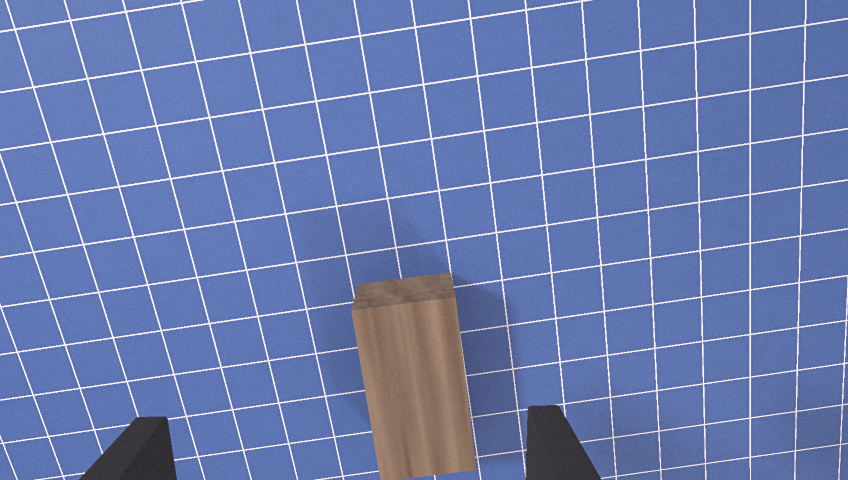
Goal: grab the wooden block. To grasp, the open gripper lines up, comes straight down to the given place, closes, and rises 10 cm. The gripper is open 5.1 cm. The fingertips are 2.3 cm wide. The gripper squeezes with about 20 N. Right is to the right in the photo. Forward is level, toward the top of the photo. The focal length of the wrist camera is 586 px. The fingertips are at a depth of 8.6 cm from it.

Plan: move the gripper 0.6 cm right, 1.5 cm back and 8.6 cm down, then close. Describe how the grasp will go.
It's held firmly, and lifts cleanly.

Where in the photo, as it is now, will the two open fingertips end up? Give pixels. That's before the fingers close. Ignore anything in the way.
[317, 333] and [489, 329]

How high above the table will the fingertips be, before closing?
1.2 cm
